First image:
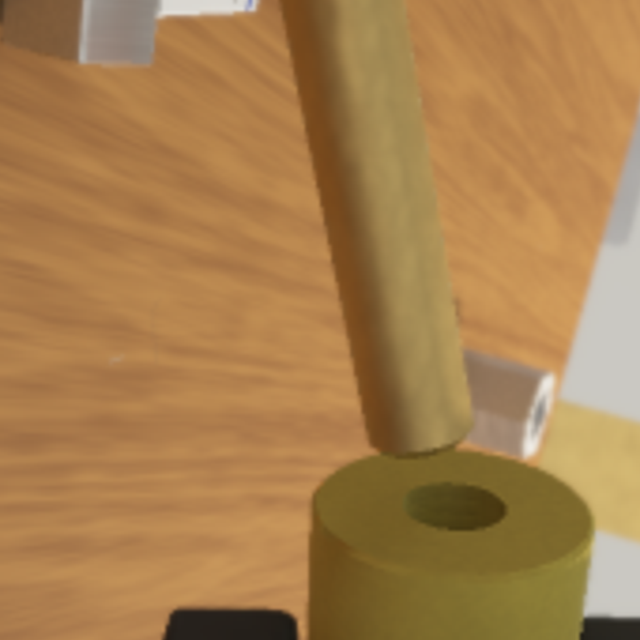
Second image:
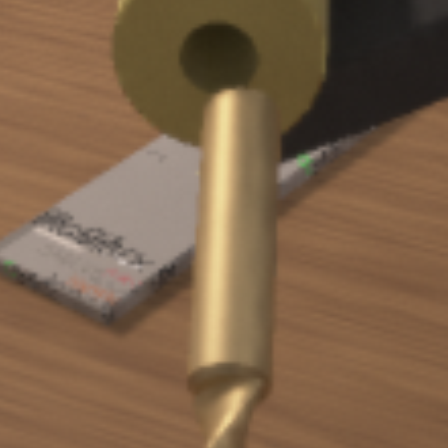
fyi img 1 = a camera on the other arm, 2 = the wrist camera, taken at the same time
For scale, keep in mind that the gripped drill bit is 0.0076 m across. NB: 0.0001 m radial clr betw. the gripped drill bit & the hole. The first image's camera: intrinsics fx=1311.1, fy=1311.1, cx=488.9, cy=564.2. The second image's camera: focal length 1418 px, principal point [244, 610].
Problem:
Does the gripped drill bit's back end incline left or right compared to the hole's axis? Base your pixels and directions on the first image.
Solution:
left
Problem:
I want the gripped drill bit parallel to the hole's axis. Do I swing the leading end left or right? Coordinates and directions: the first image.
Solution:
left
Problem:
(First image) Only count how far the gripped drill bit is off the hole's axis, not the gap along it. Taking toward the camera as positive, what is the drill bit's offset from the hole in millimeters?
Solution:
1.9 mm
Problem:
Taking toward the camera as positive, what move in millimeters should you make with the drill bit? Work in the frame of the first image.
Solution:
-1.9 mm
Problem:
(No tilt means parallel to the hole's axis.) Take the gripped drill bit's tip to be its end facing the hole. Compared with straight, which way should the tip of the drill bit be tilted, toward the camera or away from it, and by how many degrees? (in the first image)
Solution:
Away from the camera, 4°
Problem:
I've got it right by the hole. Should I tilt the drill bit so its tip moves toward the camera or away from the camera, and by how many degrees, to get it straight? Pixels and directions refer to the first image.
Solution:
Tip away from the camera, 4°
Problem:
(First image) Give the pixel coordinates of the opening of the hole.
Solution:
[454, 505]
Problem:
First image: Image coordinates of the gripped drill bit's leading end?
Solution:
[422, 442]
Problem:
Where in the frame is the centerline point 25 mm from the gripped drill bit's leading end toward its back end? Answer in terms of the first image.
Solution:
[355, 73]
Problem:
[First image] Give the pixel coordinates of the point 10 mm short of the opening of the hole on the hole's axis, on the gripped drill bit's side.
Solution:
[465, 380]
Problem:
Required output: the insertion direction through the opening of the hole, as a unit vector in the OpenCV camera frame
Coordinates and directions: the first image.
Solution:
[-0.09, 0.87, 0.49]
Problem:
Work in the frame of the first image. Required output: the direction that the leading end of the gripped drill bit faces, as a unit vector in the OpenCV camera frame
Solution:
[0.15, 0.89, 0.42]
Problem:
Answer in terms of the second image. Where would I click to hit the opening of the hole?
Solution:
[218, 59]
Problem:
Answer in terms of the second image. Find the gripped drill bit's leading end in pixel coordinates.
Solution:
[242, 111]
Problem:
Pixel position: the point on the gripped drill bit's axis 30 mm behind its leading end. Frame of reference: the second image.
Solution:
[229, 371]
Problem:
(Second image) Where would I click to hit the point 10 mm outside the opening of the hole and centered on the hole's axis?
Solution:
[212, 117]
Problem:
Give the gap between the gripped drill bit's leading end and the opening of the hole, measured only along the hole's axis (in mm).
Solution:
5.8 mm
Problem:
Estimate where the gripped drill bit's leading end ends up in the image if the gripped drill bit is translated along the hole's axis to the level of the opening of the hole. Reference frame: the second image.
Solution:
[245, 77]
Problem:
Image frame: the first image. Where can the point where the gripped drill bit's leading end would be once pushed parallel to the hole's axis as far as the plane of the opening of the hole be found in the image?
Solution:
[417, 514]
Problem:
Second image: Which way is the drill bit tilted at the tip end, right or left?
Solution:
Left
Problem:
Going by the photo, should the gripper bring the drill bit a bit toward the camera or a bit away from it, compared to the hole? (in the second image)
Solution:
A bit toward the camera, 1.7 mm.
